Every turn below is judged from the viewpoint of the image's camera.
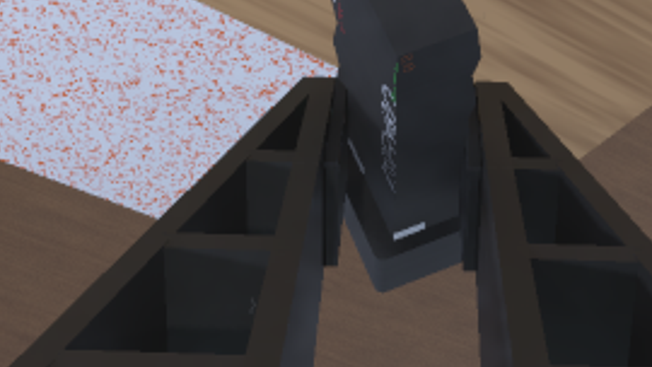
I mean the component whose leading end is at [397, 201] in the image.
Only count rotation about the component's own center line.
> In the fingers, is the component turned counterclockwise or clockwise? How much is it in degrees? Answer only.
25° counterclockwise
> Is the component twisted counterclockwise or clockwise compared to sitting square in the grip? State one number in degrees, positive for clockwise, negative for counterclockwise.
-25
